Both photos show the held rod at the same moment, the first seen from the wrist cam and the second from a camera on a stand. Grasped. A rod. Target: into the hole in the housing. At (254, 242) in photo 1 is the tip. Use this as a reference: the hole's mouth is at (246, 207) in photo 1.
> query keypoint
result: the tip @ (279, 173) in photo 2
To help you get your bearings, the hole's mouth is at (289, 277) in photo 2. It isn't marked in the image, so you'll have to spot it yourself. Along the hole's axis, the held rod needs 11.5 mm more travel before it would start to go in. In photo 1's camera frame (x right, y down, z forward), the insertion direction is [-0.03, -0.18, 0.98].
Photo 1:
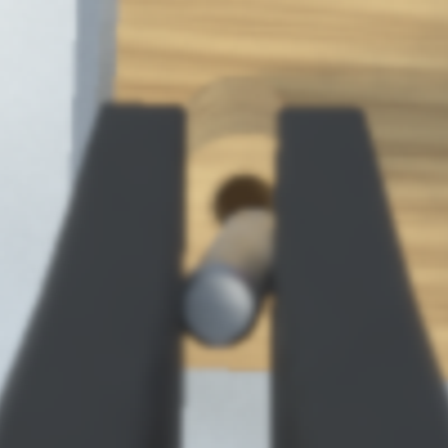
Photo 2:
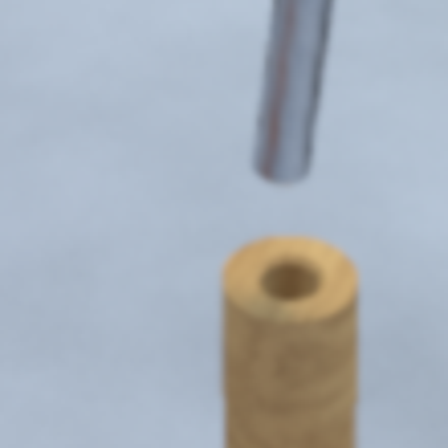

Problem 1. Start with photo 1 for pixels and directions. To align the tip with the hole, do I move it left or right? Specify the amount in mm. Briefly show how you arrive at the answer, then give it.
Tip at (254, 242), hole at (246, 207)
Gap along the axis ≈ 11.5 mm
Pushed straight in, it lands at (250, 216)
Its miss has a component of 4.5 px right
Scale that way ≈ 11.94 px/mm
Offset = 4.5 / 11.94 = 0.4 mm
Answer: Left, 0.4 mm
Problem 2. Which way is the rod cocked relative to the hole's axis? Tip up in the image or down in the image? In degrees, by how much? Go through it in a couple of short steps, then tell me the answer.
Tip at (254, 242)
30 mm back along its center line: (232, 281)
If it were straight, that would be at (265, 327)
The difference has a component of 45.5 px up in the image
At about 14.84 px/mm, that's 45.5 / 14.84 = 3.1 mm
Its back end leans asin(3.1 / 30) = 6° that way, so its tip points down in the image
Answer: Down, 6 degrees
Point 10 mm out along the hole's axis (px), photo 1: (248, 229)
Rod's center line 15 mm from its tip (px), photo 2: (299, 28)
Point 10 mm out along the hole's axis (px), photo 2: (289, 186)
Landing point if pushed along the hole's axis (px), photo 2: (280, 278)
